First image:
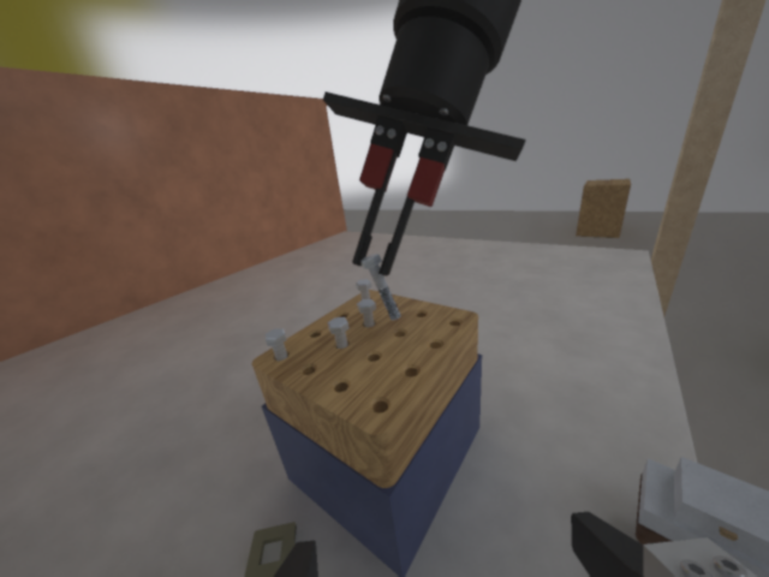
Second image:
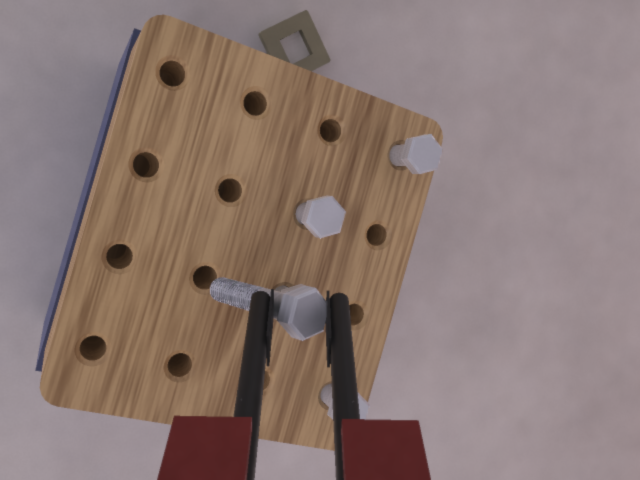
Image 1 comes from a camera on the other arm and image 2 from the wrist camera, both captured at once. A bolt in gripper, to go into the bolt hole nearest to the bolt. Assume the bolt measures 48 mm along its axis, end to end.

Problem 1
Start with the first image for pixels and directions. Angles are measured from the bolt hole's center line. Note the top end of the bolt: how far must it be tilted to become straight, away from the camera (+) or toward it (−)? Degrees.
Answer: -6.5°
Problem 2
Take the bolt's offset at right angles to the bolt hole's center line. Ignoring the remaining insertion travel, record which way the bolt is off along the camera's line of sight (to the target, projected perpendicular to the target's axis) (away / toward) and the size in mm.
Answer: Away, 2.6 mm
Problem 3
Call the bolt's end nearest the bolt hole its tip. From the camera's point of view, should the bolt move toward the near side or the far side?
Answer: Toward the near side.
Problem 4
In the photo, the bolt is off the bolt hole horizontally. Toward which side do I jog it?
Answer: The right side
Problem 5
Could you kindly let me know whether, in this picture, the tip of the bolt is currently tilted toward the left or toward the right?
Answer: The tip is tilted toward the right.
